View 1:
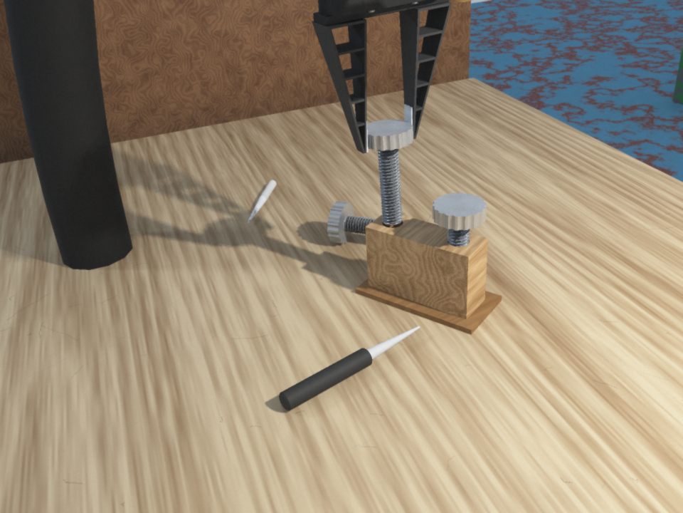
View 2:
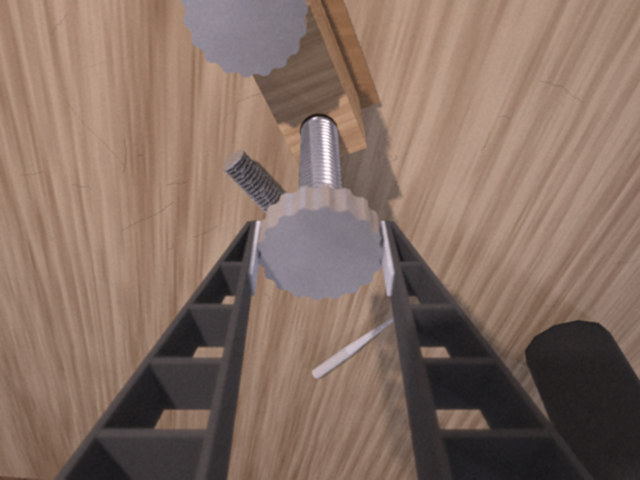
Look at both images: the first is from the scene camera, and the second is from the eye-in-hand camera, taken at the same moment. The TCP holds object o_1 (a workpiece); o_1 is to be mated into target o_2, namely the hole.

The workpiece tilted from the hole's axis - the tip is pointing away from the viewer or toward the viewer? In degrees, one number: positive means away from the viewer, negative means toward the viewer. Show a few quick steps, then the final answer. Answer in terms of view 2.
If it were straight, the workpiece would be seen about 26° from end-on
It's seen about 29° from end-on
Its tail end leans 29 - 26 = 3° away from the viewer, so its tip points toward the viewer
=> -3
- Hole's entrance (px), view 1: (392, 222)
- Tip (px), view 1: (392, 221)
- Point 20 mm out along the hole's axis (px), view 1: (391, 200)
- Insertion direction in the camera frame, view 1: [0.07, 0.86, 0.51]
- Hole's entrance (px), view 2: (318, 131)
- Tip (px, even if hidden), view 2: (319, 133)
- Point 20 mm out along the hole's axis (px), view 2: (319, 154)
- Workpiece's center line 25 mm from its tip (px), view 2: (319, 165)
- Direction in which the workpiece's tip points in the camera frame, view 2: [0.00, -0.66, 0.76]
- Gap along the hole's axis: 1.5 mm
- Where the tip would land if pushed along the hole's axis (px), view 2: (319, 131)
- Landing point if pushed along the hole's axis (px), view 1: (392, 222)
